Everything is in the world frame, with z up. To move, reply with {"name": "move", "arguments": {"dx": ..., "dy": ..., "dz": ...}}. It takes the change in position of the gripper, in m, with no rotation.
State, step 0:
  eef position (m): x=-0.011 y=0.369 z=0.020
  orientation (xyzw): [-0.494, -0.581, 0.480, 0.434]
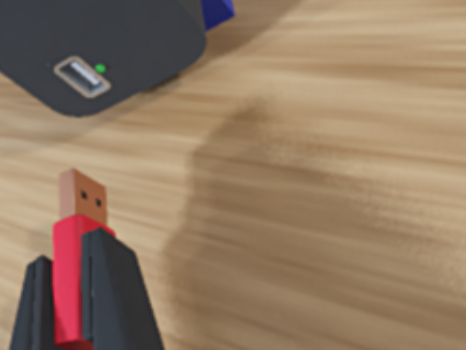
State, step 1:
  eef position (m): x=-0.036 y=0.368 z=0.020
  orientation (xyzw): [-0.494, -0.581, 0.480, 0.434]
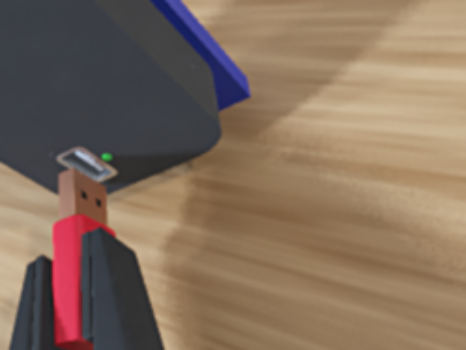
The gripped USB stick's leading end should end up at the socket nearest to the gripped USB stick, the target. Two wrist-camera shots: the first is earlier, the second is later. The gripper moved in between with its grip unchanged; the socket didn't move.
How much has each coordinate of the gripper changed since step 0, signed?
x=-0.025 y=-0.001 z=0.000

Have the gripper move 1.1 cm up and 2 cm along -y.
{"name": "move", "arguments": {"dx": 0.000, "dy": -0.020, "dz": 0.011}}
